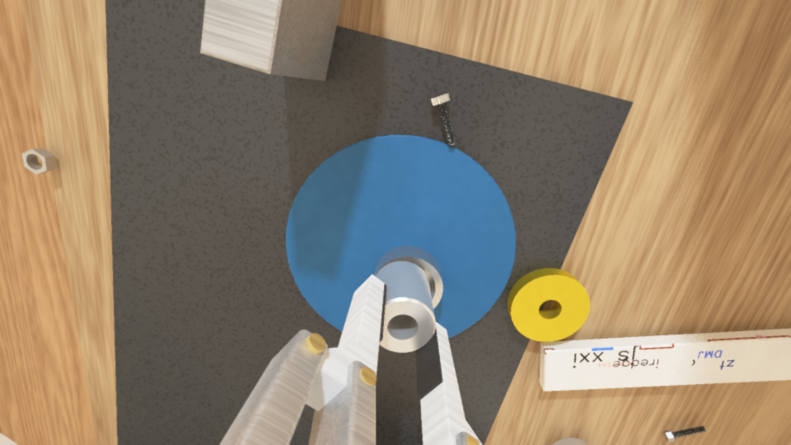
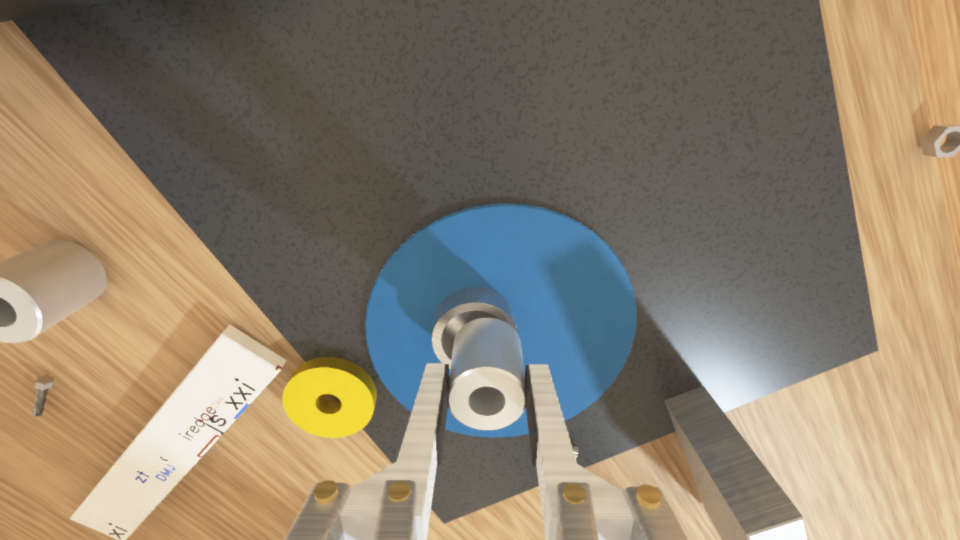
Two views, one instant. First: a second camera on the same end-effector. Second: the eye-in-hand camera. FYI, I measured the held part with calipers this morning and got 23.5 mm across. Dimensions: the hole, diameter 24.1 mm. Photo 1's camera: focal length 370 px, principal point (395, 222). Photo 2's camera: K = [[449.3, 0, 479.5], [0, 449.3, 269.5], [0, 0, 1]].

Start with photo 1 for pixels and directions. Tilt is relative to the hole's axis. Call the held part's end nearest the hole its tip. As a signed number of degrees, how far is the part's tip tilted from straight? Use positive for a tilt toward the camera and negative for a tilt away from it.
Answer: +2°
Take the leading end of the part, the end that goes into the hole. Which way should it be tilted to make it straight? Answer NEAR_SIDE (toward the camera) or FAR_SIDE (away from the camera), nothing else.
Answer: FAR_SIDE
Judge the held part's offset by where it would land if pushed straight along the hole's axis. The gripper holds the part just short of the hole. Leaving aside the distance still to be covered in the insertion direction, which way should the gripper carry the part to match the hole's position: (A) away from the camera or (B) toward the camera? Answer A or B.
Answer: A
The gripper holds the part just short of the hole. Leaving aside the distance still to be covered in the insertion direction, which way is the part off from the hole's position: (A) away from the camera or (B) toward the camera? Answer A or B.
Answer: B
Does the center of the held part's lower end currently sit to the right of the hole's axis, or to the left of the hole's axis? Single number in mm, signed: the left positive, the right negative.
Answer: +2.7
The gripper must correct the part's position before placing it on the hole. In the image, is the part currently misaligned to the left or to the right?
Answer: To the left
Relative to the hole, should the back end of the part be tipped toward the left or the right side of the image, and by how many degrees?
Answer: Toward the left side, 3 degrees
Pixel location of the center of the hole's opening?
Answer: (407, 288)
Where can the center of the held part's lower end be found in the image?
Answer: (401, 285)
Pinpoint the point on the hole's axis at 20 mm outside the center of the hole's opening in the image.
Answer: (406, 315)
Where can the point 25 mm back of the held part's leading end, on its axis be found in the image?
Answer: (402, 322)
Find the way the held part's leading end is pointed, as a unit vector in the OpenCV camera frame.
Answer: [0.00, -0.37, 0.93]
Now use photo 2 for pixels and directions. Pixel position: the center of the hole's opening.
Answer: (475, 340)
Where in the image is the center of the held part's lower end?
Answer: (487, 346)
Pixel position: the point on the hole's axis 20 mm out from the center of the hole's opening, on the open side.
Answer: (477, 376)
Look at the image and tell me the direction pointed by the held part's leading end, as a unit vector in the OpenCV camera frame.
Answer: [0.02, -0.42, 0.91]
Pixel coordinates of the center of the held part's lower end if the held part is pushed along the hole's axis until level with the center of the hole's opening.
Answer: (486, 341)
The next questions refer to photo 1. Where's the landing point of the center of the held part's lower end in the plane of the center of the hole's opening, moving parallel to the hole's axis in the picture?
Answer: (401, 282)
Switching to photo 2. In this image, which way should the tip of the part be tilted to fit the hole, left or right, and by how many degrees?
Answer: Left, 3 degrees
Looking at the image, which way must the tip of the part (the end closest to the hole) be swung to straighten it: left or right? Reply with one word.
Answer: left
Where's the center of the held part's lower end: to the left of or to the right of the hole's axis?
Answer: Right
